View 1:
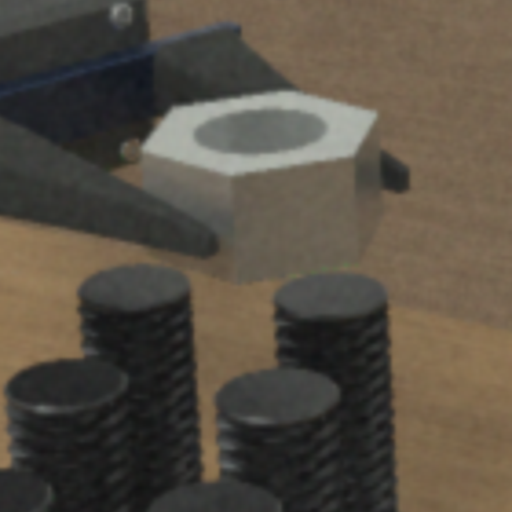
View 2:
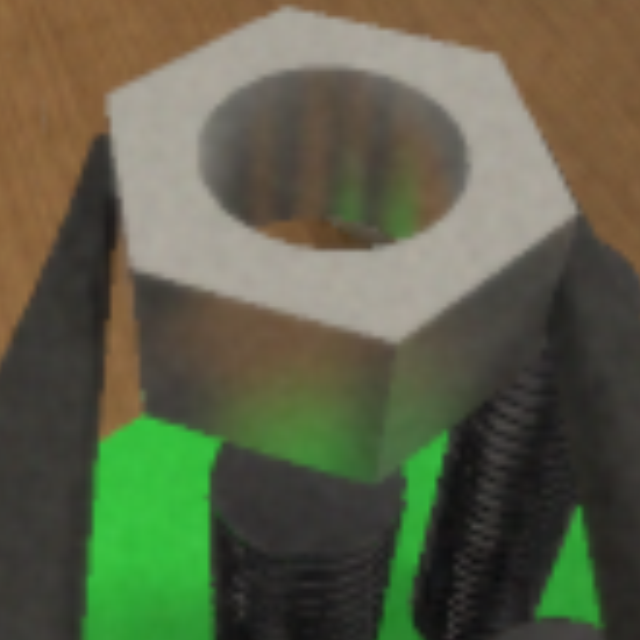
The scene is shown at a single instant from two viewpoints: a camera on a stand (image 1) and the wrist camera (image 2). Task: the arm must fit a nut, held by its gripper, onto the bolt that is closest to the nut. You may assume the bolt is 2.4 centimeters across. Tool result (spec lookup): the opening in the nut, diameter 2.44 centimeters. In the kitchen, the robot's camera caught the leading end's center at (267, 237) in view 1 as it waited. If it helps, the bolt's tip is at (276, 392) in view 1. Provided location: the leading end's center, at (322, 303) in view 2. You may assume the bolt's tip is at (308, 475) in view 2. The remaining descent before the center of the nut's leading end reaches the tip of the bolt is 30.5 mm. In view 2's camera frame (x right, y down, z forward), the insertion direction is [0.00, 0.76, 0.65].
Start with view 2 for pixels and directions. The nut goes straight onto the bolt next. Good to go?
Yes. It's lined up and straight, so guide it straight on.
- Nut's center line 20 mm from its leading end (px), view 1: (260, 133)
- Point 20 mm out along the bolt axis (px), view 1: (270, 291)
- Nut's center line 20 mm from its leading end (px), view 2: (333, 155)
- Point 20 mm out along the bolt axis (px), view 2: (317, 369)
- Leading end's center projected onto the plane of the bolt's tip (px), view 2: (308, 474)
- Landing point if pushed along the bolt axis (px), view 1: (276, 392)
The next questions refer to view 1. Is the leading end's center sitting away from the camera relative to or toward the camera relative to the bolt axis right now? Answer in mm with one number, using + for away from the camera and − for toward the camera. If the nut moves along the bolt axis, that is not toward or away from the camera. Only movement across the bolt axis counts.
0
